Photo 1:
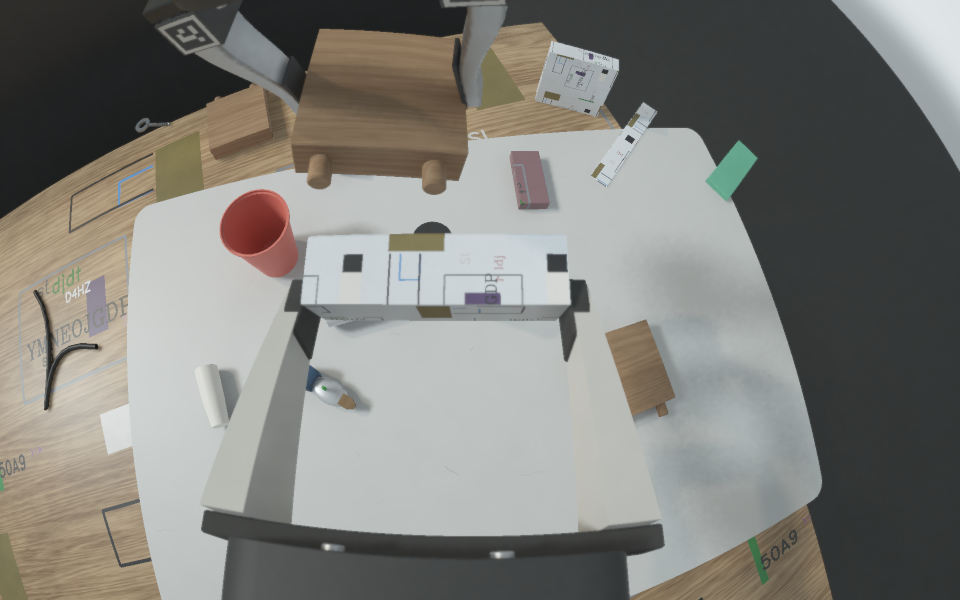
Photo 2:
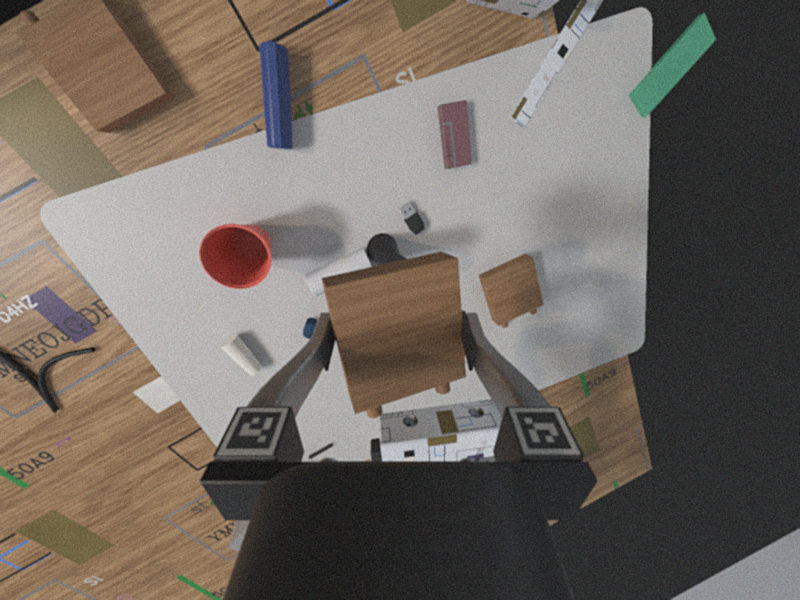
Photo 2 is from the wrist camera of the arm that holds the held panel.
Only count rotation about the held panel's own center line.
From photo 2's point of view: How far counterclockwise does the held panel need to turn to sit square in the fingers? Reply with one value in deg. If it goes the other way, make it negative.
-18.9
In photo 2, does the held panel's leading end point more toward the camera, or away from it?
Away
